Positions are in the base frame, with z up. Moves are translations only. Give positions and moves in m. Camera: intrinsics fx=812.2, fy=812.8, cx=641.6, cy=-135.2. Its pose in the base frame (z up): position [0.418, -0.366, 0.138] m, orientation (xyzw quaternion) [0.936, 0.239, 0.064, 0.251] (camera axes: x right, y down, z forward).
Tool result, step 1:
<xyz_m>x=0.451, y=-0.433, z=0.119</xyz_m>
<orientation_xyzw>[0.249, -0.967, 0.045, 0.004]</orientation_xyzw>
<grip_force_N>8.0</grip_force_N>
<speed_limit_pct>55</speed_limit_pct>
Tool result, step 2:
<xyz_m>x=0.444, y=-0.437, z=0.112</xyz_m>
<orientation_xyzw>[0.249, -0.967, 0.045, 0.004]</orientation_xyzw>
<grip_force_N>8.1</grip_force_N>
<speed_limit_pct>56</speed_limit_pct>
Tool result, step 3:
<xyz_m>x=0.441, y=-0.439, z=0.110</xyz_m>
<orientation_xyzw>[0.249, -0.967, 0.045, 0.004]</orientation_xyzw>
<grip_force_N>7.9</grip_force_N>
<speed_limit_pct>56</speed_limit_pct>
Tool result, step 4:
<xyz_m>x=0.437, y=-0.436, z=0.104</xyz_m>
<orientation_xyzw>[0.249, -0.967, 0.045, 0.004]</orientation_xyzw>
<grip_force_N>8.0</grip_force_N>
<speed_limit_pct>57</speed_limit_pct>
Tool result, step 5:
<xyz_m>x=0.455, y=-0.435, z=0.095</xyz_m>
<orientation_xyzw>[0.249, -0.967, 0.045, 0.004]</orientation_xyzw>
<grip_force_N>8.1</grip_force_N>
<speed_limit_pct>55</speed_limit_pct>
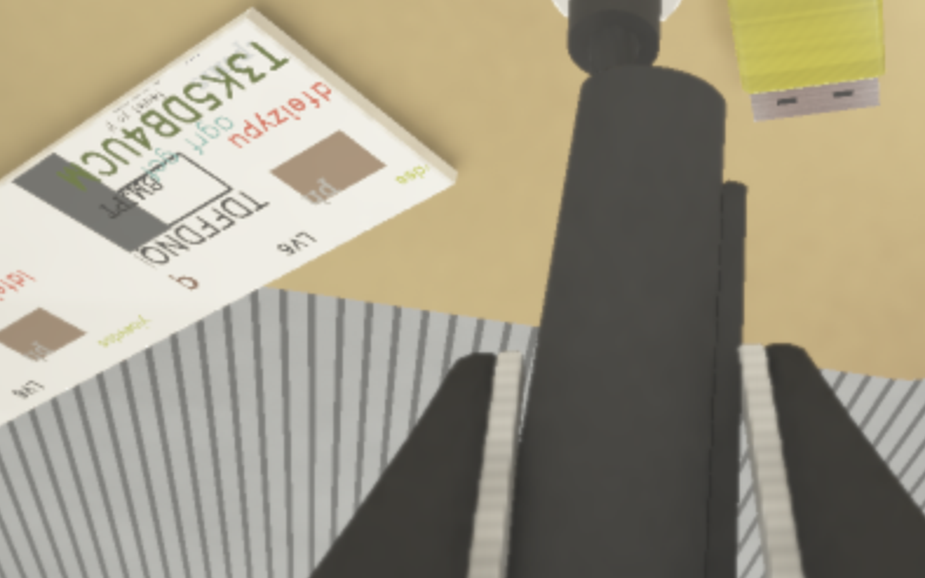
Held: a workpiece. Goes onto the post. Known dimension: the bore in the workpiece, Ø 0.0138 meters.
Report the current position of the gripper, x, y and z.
x=0.455, y=-0.435, z=0.095
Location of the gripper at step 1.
x=0.451, y=-0.433, z=0.119
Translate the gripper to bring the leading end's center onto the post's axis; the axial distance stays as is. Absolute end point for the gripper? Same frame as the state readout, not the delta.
x=0.452, y=-0.440, z=0.095
